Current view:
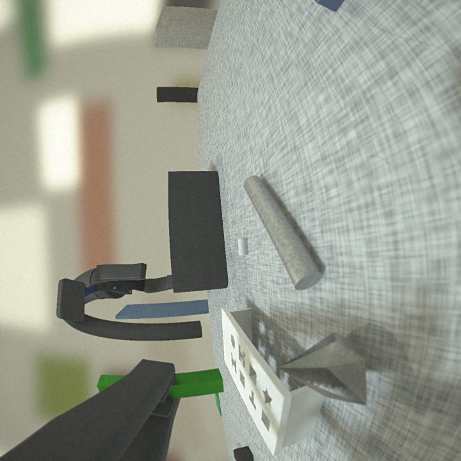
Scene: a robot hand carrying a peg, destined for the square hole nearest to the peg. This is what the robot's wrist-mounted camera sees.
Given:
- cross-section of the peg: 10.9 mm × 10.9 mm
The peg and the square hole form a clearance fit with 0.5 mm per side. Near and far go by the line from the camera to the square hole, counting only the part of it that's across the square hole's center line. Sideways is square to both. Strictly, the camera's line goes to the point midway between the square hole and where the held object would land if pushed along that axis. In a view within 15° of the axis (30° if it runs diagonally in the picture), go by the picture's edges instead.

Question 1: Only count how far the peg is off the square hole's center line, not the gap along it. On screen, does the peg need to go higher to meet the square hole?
No
